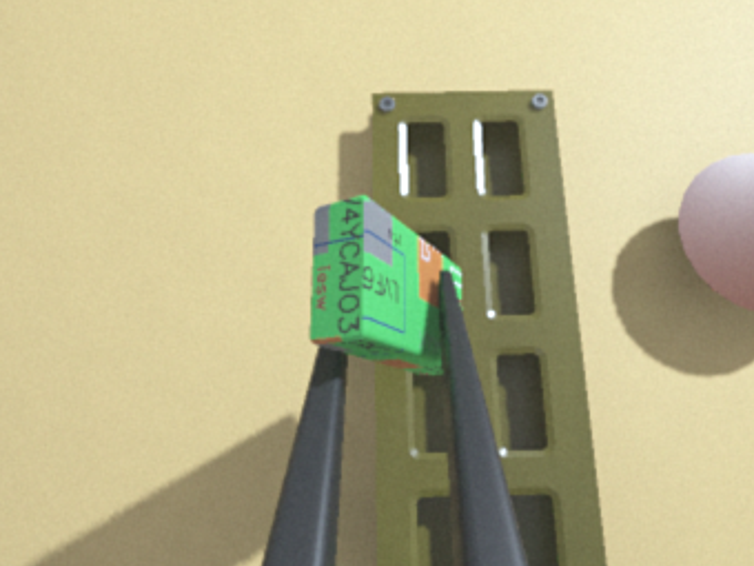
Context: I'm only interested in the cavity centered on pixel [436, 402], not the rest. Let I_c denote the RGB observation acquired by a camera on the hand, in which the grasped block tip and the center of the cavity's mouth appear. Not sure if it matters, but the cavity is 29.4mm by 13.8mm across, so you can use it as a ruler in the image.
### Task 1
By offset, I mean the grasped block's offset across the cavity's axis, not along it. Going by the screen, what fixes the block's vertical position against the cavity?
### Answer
Bring it lower

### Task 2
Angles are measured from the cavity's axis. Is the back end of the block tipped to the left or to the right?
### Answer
left

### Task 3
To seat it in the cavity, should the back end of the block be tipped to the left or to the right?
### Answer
right
